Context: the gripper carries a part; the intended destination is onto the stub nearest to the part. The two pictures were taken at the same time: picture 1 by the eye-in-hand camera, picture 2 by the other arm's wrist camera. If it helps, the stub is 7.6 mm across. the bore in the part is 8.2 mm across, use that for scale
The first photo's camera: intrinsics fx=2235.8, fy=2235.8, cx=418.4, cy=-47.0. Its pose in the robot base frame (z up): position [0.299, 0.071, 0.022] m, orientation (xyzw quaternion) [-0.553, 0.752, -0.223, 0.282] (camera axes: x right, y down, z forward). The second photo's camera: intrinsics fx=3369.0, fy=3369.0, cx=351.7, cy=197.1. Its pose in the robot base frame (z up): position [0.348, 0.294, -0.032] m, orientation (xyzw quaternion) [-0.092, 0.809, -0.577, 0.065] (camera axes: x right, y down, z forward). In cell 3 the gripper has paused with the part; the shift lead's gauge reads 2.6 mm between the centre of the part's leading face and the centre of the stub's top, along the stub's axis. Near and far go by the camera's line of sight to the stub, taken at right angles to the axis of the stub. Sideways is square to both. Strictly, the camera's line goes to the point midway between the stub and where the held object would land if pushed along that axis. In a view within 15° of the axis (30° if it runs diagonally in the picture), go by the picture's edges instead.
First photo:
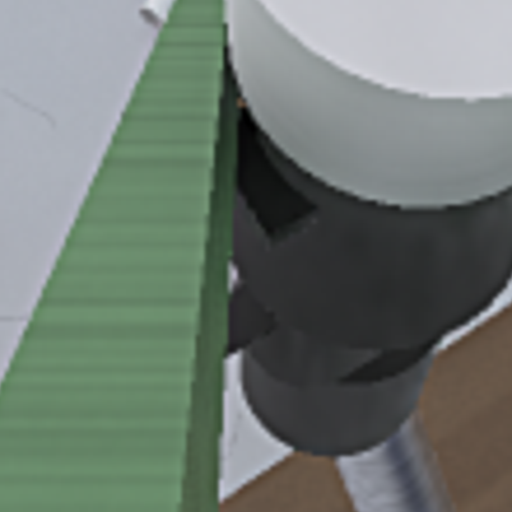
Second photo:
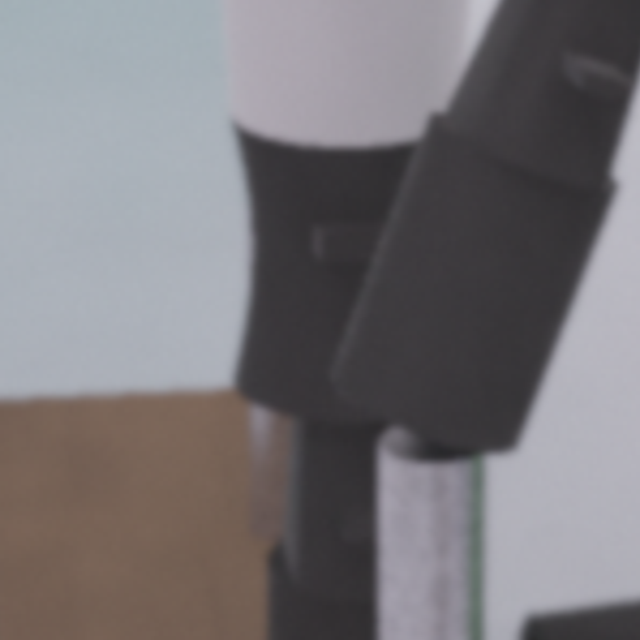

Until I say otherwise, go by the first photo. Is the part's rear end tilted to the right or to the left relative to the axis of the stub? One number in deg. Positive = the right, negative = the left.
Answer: 10
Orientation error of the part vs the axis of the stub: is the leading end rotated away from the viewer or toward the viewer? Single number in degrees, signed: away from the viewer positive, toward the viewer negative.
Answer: 19
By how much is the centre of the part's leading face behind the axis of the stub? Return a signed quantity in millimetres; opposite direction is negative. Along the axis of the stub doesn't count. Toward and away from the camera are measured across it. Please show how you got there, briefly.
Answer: The first photo: leading end at [331, 366], stub at [357, 384]
The second photo: leading end at [423, 414], stub at [434, 442]
Let g be the gap along the axis, d the offset away from the first photo's camera, and s the offset to the right in the first photo
s ≈ -1.3 mm
In the first photo it looks 2.0 mm out along the axis: 0.53 g + 0.85 d + 0.01 s = 2.0
In the second photo it looks 1.9 mm out along the axis: 0.92 g + 0.03 d + 0.39 s = 1.9
Solving: g = 2.6 mm, d = 0.8 mm
Final answer: 0.8
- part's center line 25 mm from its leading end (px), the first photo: [358, 258]
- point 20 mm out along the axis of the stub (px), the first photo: [300, 239]
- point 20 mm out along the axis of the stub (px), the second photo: [437, 171]
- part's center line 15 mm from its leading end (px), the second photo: [499, 215]
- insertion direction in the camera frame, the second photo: [0.00, 0.95, 0.33]
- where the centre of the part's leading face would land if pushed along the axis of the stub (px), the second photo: [423, 449]
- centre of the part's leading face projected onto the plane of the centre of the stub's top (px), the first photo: [338, 384]
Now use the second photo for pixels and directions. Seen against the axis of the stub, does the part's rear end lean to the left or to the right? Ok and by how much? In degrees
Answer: 20° right
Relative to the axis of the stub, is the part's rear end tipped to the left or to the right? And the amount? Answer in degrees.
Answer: 20° right
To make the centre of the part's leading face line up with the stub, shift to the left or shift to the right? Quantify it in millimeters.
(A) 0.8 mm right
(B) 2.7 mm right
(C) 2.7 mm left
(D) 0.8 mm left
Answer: A
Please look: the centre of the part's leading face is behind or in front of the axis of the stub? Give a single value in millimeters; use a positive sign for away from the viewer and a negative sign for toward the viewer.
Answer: -1.2
